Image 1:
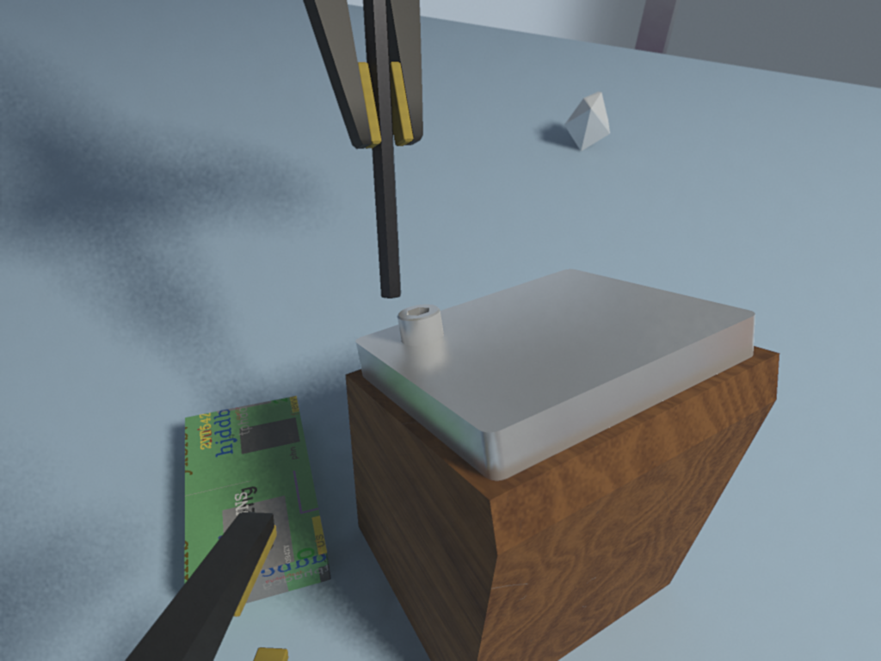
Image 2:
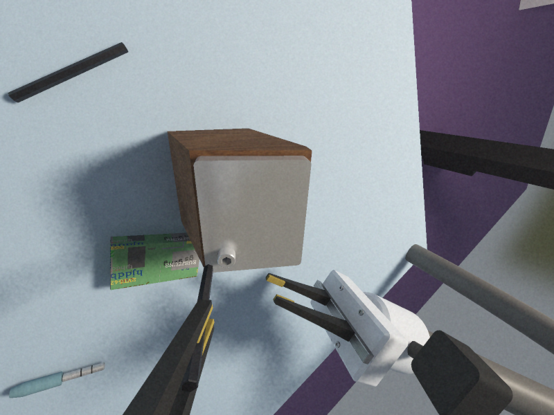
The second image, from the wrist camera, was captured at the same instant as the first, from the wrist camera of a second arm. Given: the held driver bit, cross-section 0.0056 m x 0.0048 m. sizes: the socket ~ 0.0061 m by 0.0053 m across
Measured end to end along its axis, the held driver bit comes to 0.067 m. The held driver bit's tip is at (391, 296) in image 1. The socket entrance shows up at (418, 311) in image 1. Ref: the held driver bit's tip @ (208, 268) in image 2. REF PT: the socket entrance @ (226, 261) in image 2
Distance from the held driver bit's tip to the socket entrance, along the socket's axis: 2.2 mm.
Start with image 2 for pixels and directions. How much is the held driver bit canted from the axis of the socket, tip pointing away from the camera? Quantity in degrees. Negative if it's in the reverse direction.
8
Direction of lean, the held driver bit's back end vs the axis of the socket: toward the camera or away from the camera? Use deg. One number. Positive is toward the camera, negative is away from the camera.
8
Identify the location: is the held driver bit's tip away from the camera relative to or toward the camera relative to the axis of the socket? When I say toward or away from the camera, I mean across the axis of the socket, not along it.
away
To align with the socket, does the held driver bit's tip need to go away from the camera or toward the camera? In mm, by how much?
toward, 3.3 mm
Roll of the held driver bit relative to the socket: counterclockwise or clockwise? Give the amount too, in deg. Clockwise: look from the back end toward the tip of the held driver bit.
counterclockwise, 1 degree
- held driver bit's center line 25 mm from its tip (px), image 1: (385, 193)
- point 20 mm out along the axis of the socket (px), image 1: (404, 228)
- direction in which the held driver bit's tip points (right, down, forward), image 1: [0.03, 0.95, 0.30]
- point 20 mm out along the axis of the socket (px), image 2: (225, 286)
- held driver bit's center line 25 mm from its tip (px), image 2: (203, 297)
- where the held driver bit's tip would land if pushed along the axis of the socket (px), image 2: (209, 265)
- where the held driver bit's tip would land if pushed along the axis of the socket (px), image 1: (392, 304)
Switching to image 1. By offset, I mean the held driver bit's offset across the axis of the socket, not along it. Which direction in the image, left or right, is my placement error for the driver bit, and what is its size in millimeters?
Left, 5.8 mm
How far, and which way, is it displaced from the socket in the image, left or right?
5.8 mm left
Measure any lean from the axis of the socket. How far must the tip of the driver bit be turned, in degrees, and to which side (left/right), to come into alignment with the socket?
7 degrees, right
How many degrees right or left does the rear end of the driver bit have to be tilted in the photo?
7° left.
